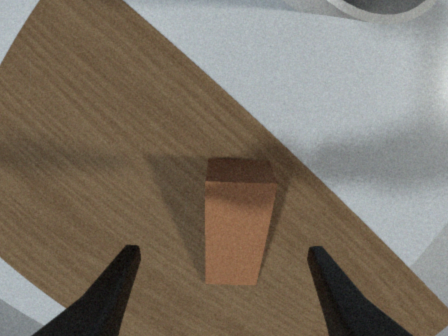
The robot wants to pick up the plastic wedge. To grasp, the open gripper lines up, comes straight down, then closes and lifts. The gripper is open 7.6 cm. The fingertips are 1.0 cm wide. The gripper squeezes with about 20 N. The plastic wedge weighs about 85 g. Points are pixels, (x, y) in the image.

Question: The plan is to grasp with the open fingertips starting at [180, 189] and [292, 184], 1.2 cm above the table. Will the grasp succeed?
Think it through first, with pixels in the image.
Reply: Way in: clear.
The fingers overlap it by 2.3 cm from their tips.
Width at the pads: 4.2 cm
Once gripped, the pads press on it head-on.
Weight: about 85 g
Center of mass: [236, 219], 2.5 cm horizontally from the middle of where it's gripped
The pads can hold that.
Answer: Yes
